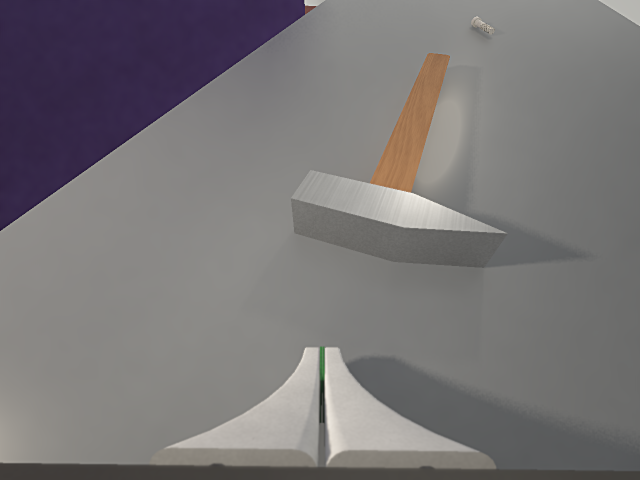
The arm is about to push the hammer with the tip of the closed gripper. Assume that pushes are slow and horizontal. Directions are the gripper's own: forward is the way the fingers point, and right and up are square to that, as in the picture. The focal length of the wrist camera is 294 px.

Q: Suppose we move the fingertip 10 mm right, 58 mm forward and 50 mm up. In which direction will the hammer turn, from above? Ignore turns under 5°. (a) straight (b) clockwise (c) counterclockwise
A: b

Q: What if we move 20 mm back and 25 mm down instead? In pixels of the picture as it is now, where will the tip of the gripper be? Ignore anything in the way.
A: (321, 470)
